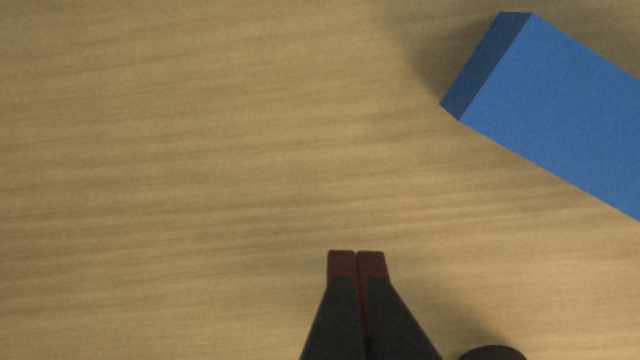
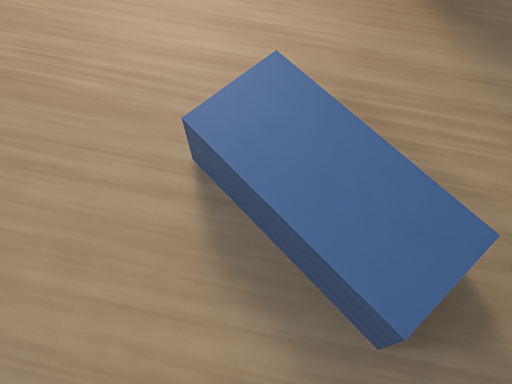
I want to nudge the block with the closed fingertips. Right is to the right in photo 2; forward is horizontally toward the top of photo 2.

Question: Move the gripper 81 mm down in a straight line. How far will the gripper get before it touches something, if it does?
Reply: All the way
